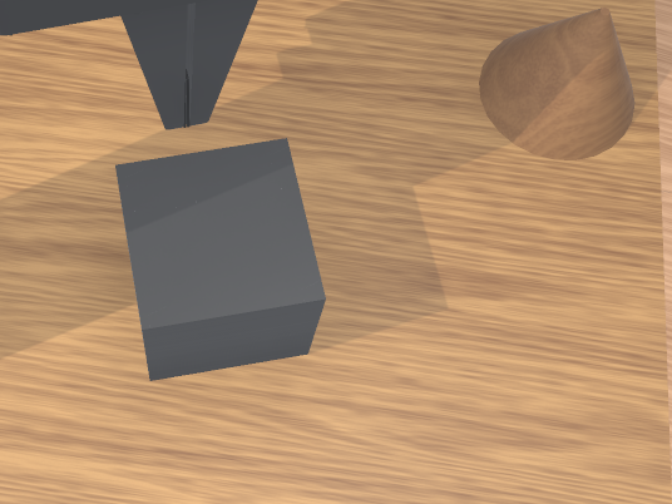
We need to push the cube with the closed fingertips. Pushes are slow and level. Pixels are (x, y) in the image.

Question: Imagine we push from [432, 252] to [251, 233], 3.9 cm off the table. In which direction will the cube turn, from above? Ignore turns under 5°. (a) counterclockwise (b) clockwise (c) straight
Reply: a
